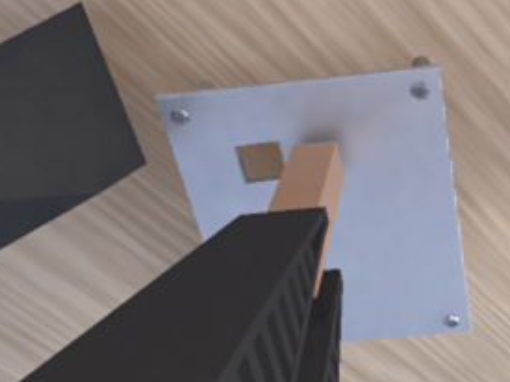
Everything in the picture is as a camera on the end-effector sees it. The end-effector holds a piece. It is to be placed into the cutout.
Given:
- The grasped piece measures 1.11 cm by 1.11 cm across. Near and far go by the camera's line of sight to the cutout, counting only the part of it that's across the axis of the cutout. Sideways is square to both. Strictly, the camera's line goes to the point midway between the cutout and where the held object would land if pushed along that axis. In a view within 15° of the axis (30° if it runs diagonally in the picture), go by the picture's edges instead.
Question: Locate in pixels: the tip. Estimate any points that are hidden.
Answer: [319, 160]

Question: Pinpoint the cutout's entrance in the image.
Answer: [261, 163]

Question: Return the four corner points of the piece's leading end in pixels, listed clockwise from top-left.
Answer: [293, 144], [336, 140], [345, 175], [303, 179]

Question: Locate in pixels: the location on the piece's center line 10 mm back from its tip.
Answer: [311, 185]

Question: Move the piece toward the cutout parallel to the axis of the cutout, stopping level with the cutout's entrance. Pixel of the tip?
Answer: [321, 156]

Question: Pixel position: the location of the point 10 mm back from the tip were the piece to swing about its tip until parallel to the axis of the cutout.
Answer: [311, 182]

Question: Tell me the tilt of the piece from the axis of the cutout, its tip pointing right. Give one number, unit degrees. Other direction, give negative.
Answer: -1.8

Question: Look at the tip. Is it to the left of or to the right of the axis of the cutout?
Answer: right

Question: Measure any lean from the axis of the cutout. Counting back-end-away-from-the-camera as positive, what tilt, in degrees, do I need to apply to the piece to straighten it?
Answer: -4.9 degrees

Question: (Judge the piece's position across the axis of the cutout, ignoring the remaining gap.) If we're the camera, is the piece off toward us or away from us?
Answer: toward us

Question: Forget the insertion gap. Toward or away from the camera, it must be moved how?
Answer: Away from the camera

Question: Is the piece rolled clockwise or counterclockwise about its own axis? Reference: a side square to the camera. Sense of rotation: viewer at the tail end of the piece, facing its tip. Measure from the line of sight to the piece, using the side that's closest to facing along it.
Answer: counterclockwise
